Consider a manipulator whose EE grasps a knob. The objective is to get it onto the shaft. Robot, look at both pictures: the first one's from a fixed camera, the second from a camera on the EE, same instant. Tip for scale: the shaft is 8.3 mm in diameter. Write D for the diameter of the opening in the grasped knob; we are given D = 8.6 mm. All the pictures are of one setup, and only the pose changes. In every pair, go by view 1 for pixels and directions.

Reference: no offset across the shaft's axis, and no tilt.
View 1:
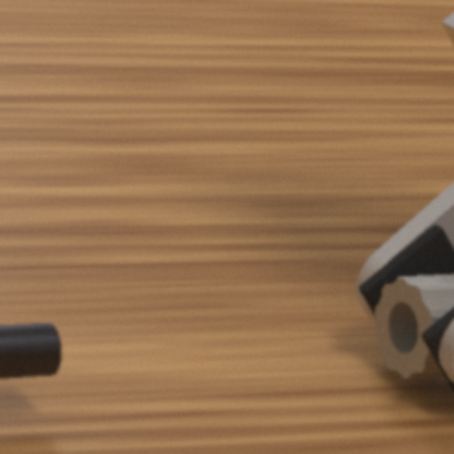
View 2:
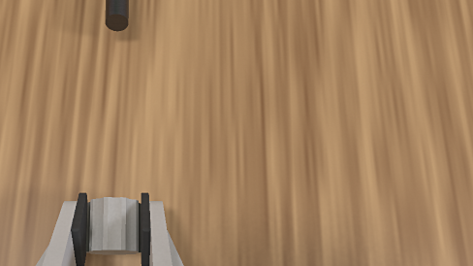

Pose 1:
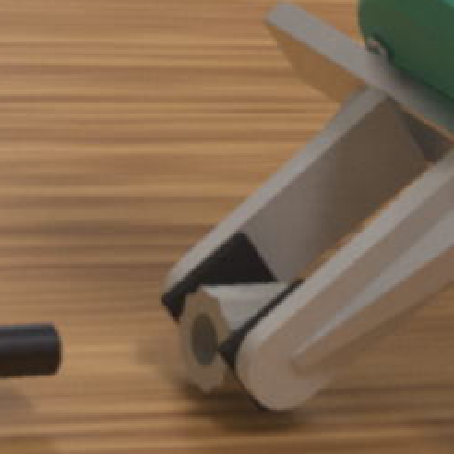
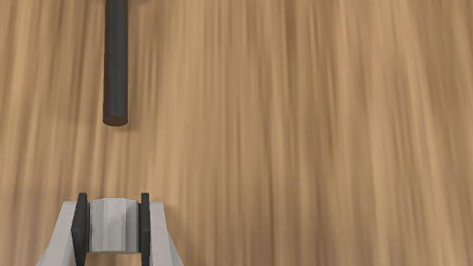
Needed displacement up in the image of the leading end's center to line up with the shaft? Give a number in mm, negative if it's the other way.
0.0

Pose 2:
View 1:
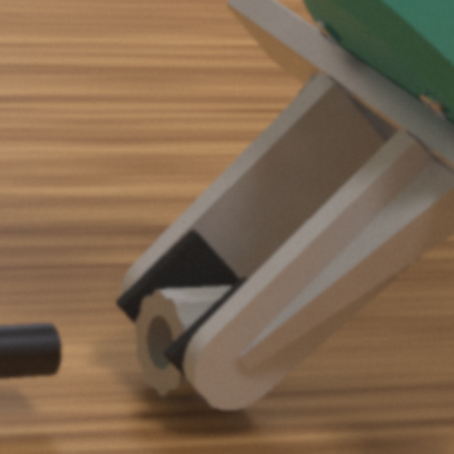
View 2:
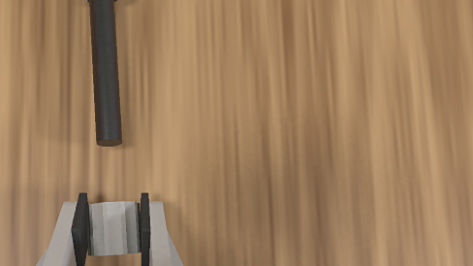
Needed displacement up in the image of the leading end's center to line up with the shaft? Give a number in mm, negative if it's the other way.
0.0

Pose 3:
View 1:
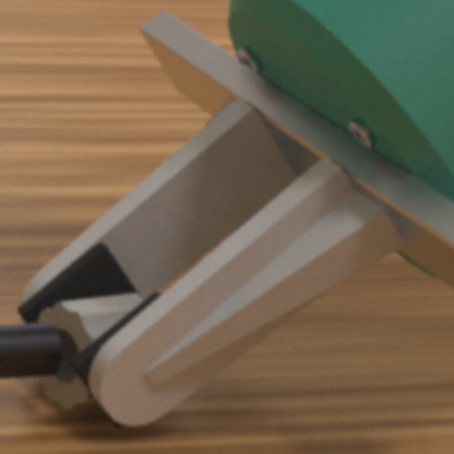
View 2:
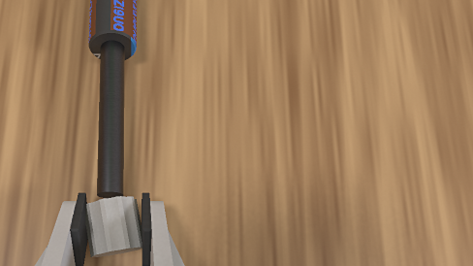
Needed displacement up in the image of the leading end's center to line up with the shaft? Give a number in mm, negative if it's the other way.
1.2
